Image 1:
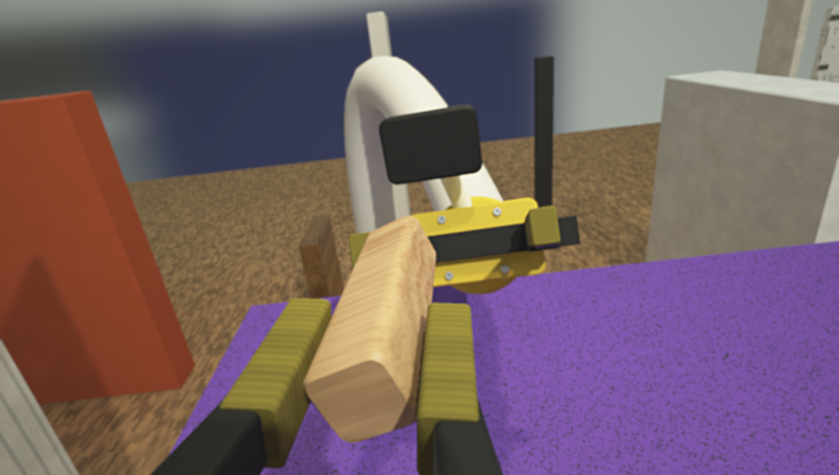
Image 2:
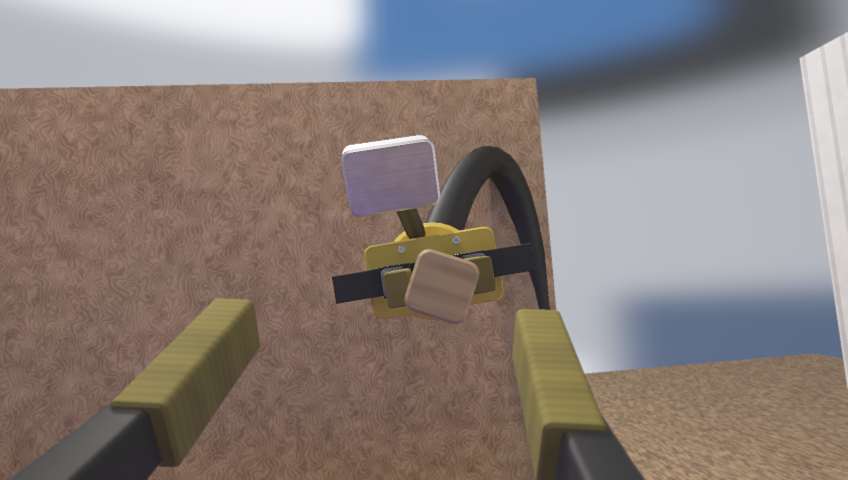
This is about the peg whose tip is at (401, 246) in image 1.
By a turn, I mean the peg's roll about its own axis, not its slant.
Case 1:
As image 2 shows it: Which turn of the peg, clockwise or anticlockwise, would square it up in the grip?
anticlockwise

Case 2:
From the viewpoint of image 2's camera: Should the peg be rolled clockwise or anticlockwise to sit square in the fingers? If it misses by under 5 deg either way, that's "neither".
anticlockwise
